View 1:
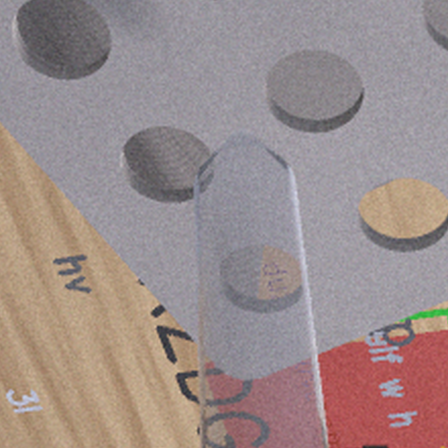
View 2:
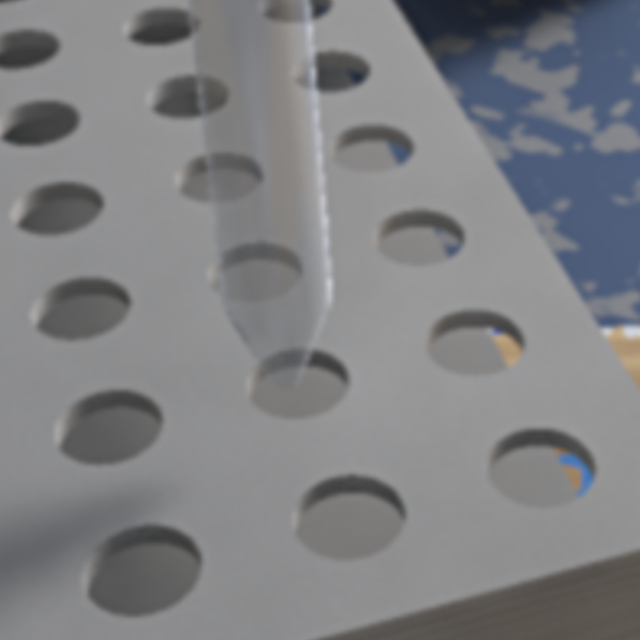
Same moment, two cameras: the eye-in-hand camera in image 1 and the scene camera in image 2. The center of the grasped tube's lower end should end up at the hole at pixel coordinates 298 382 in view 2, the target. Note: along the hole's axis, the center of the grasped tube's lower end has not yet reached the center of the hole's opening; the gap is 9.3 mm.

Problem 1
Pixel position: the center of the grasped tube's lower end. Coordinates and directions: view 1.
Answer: [241, 139]
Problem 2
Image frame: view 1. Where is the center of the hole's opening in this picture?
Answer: [313, 92]
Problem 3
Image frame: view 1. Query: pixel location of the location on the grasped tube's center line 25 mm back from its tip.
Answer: [249, 246]
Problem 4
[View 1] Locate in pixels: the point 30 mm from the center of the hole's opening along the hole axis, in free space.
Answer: [301, 225]
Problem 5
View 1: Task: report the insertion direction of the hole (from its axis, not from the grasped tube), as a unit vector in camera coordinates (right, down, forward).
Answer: [0.08, -0.63, 0.78]
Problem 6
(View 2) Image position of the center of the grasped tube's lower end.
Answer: [285, 381]
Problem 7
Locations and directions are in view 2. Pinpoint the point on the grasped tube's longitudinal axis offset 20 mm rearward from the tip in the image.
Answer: [272, 245]
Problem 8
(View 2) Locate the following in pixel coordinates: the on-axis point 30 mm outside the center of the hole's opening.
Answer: [283, 205]
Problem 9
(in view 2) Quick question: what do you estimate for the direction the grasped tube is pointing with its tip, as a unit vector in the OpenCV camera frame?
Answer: [0.02, 0.88, 0.47]
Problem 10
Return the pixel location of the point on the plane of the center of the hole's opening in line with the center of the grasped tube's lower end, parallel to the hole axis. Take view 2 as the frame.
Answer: [290, 433]
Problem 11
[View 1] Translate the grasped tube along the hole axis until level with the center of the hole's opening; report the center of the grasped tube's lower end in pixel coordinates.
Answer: [246, 102]
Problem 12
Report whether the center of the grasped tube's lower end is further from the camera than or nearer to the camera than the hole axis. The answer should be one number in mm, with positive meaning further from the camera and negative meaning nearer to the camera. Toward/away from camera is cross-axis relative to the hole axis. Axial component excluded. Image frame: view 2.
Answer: -9.5
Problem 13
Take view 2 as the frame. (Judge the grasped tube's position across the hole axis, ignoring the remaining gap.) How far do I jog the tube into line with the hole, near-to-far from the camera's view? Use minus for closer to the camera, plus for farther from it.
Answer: +9.5 mm
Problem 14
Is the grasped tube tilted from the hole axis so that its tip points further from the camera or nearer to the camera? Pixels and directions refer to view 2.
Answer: Nearer
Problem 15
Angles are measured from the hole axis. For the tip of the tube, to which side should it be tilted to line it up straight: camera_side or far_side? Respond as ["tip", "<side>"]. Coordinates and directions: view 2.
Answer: ["tip", "far_side"]
